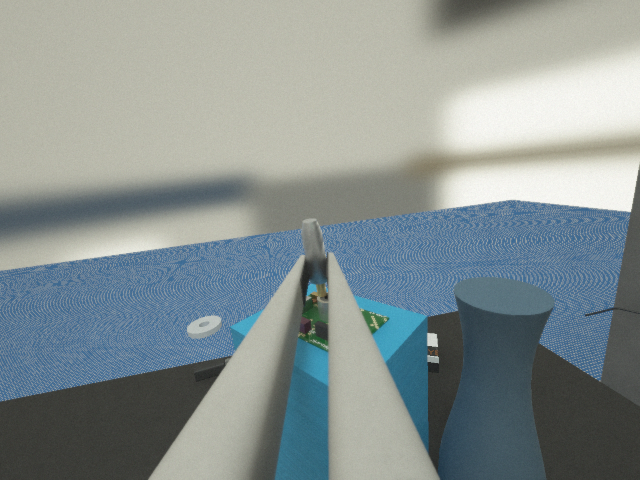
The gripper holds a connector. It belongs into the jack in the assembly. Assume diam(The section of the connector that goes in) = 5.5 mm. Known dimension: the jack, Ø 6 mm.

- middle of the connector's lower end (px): [322, 295]
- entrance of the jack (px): [329, 297]
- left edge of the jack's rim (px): [324, 297]
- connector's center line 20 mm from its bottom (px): [317, 265]
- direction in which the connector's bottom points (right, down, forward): [0.15, 0.92, 0.35]
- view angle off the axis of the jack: 64°
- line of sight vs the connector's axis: 58°
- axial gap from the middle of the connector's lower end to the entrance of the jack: 0.4 mm
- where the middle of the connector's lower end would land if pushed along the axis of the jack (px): [322, 296]
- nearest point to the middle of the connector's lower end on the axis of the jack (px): [329, 296]
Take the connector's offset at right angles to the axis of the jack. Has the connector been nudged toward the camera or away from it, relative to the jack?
Away from it
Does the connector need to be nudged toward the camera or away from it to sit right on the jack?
Toward it
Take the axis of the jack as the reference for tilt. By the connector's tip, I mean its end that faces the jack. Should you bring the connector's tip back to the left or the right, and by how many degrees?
The left, 3°
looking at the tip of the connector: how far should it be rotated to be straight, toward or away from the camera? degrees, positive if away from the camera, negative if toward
-6°
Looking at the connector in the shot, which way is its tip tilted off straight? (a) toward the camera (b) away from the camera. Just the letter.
b
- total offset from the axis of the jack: 4.4 mm
